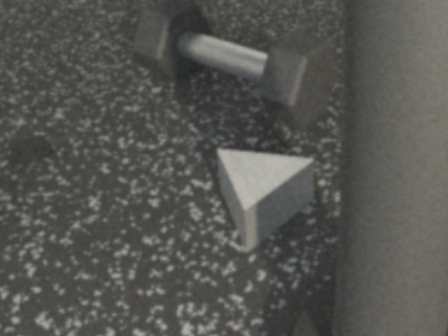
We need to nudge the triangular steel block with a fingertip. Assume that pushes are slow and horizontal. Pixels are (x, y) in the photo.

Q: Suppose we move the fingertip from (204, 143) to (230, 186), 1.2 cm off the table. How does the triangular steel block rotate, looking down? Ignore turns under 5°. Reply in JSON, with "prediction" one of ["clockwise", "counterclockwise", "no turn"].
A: {"prediction": "counterclockwise"}
